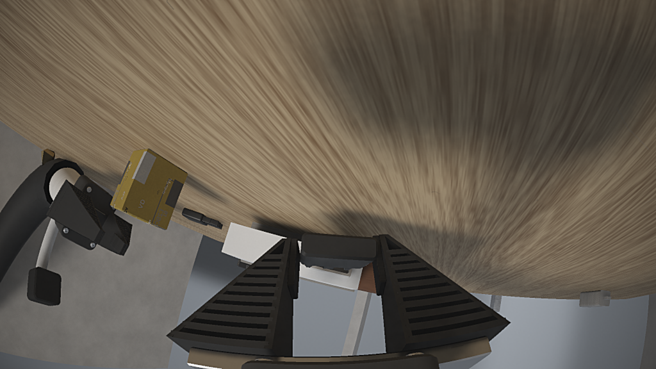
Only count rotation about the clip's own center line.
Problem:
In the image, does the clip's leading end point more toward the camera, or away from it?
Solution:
Away
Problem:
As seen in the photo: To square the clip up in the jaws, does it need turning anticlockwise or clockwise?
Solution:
Anticlockwise
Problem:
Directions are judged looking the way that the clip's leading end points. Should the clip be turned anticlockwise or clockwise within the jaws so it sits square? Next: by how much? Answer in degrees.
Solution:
Anticlockwise, 5.0 degrees
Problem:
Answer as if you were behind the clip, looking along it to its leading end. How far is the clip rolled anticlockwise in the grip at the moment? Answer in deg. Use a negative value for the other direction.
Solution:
-5.0
